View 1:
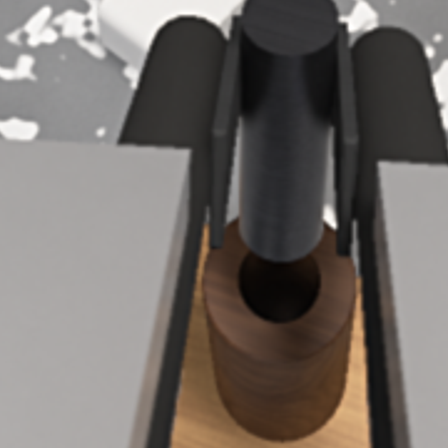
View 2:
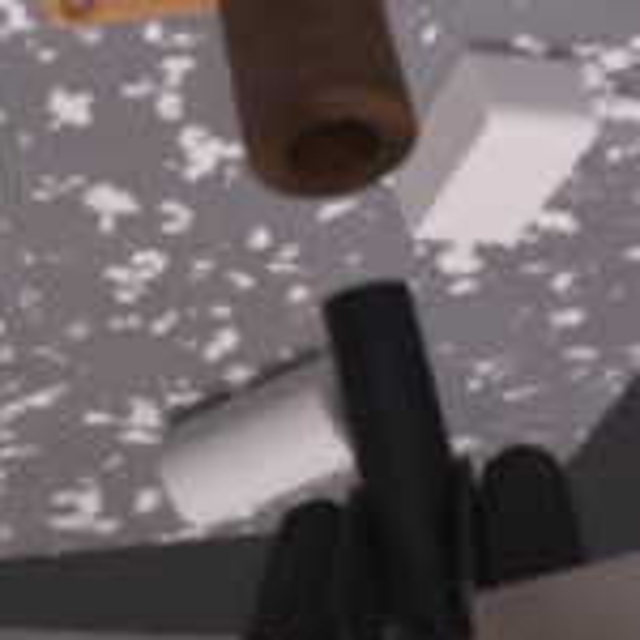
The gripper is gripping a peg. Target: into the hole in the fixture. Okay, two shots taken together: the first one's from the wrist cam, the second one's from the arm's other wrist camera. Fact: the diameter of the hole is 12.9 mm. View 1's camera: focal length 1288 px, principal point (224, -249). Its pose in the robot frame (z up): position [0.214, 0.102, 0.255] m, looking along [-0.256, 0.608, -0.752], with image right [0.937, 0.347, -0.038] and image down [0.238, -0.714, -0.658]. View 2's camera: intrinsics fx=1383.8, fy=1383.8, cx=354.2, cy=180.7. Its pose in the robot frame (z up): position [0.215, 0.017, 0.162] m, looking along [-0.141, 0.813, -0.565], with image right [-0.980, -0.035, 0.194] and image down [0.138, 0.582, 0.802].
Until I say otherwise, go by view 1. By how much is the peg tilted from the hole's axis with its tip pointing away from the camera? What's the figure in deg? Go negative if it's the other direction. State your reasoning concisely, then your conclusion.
If it were straight, the peg would be seen about 21° from end-on
It's seen about 33° from end-on
Its back end leans 33 - 21 = 12° away from the camera, so its tip points towards the camera
=> -12
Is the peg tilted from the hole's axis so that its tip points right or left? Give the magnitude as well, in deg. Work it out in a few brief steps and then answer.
Tip at (280, 222)
30 mm back along its center line: (287, 84)
If it were straight, that would be at (279, 128)
The difference has a component of 8.1 px right
At about 8.06 px/mm, that's 8.1 / 8.06 = 1.0 mm
Its back end leans asin(1.0 / 30) = 2° that way, so its tip points left
=> Left, 2°
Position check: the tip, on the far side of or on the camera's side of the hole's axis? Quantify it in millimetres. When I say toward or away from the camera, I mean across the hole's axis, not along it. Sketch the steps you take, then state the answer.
View 1: tip at (280, 222), hole at (279, 279)
View 2: tip at (365, 297), hole at (333, 149)
Let g be the gap along the axis, d the offset away from view 1's camera, and s the offset to the right in view 1
s ≈ 0.4 mm
In view 1 it looks 7.5 mm out along the axis: 0.32 g + 0.95 d = 7.5
In view 2 it looks 19.1 mm out along the axis: 0.81 g + 0.58 d + 0.11 s = 19.1
Solving: g = 23.6 mm, d = 0.0 mm
=> 0.0 mm
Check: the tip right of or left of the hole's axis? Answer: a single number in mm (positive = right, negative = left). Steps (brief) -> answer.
Tip at (280, 222), hole at (279, 279)
Gap along the axis ≈ 23.6 mm
Pushed straight in, it lands at (281, 281)
Its miss has a component of 2.3 px right
Scale that way ≈ 6.5 px/mm
Offset = 2.3 / 6.5 = 0.4 mm
=> 0.4
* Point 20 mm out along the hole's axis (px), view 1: (278, 230)
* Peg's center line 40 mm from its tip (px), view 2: (442, 622)
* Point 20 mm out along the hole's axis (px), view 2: (362, 273)
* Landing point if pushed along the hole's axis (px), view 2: (330, 149)
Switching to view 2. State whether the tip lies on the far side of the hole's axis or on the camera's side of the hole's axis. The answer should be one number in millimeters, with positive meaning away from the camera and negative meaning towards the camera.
-0.1
